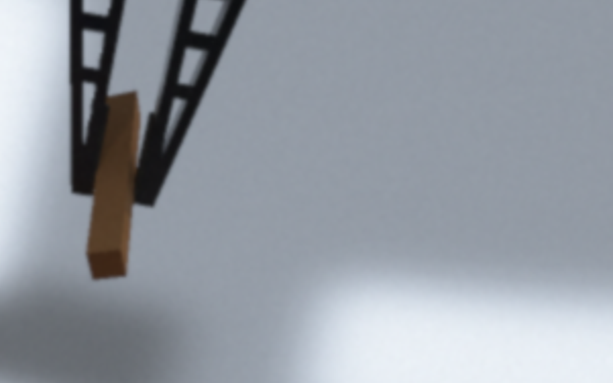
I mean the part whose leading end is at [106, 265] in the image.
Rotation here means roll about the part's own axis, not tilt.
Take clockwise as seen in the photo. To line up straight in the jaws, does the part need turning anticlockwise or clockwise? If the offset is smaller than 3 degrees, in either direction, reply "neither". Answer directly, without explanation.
Clockwise
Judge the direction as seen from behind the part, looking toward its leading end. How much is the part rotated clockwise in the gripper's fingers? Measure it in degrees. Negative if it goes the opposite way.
22
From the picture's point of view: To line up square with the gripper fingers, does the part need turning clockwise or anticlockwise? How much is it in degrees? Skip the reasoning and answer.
Clockwise, 22 degrees
